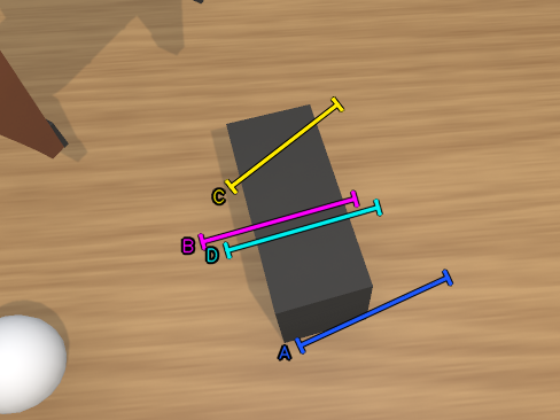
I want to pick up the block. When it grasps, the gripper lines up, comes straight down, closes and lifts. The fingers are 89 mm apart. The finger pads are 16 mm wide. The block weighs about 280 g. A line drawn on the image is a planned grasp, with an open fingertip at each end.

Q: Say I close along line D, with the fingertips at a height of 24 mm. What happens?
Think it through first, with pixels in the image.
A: Open fingertips: (227, 250) and (377, 207)
Way in: clear.
The fingers overlap it by 33 mm from their tips.
Width at the pads: 47 mm
Once gripped, the pads press on it head-on.
Weight: about 280 g
Center of mass: (297, 223), 3 mm horizontally from the middle of where it's gripped
The pads can hold that.
Answer: It's held firmly, and lifts cleanly.
